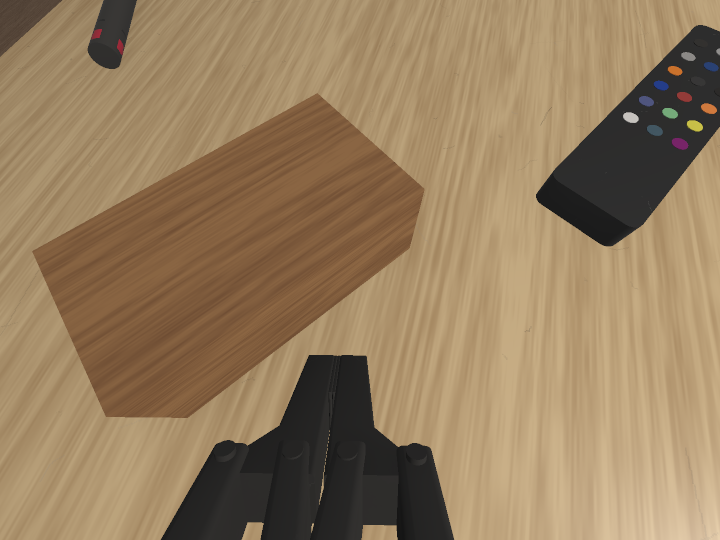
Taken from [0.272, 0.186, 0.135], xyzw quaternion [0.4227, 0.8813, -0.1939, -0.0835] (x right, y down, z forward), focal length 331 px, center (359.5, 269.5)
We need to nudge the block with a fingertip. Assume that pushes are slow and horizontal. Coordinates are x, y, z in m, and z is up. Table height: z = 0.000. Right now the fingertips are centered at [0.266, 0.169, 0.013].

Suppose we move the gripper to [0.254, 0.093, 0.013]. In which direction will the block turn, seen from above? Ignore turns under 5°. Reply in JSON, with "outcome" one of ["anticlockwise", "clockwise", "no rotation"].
{"outcome": "clockwise"}
